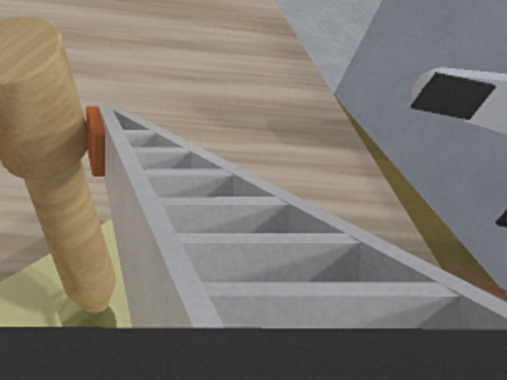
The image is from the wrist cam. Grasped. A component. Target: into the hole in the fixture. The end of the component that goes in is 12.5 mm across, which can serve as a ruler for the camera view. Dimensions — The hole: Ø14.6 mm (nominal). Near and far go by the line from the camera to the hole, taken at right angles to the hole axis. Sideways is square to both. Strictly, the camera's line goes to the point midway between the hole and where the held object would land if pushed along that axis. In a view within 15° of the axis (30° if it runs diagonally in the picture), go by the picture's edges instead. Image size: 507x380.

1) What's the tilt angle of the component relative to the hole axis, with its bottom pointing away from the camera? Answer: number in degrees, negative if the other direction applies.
13
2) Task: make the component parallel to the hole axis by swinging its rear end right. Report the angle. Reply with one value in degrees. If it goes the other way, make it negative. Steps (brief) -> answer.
Bottom at (95, 300)
50 mm back along its center line: (48, 158)
If it were straight, that would be at (153, 146)
The difference has a component of 92.2 px left
At about 4.97 px/mm, that's 92.2 / 4.97 = 18.6 mm
Its rear end leans asin(18.6 / 50) = 22° that way, so its bottom points right
So: 22
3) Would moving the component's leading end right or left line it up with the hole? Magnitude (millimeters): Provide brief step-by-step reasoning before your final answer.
Bottom at (95, 300), hole at (87, 318)
Gap along the axis ≈ 7.9 mm
Pushed straight in, it lands at (87, 320)
Its miss has a component of 0.9 px right
Scale that way ≈ 4.21 px/mm
Offset = 0.9 / 4.21 = 0.2 mm
So: left, 0.2 mm
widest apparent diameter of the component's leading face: 28 px
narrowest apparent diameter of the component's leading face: 24 px
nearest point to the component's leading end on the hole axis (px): (95, 297)
